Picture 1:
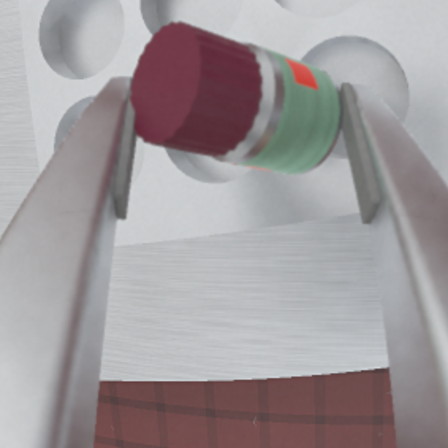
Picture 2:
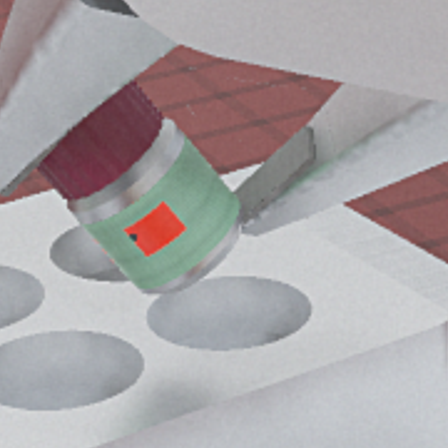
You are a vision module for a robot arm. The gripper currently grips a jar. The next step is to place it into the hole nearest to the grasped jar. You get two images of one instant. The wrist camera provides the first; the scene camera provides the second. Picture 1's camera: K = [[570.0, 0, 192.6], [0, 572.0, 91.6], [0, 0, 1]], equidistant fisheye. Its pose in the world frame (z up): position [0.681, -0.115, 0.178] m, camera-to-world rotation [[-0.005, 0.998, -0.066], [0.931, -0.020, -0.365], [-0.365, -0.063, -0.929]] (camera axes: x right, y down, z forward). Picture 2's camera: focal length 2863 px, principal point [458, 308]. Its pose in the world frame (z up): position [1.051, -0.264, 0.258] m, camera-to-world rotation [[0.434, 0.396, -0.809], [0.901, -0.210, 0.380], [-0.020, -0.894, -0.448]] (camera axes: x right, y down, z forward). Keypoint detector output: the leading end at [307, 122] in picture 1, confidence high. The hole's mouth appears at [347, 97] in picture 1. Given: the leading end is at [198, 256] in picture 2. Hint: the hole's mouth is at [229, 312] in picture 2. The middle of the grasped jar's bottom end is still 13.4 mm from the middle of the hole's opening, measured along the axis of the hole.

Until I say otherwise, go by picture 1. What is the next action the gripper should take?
Swing the jar's rear end 31.8 deg to the right and 10.3 deg toward the bottom of the picture, pivoting on its leading end. Move the jar 6.4 mm to the right and 5.3 mm toward the top of the picture. Then push it straight in.
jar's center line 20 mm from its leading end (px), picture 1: [226, 100]
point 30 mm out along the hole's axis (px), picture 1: [328, 86]
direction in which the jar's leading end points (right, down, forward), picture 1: [0.79, 0.22, 0.57]
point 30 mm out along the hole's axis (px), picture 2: [218, 135]
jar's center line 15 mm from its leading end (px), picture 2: [137, 184]
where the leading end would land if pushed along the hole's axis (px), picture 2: [203, 334]
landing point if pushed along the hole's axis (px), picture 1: [318, 123]
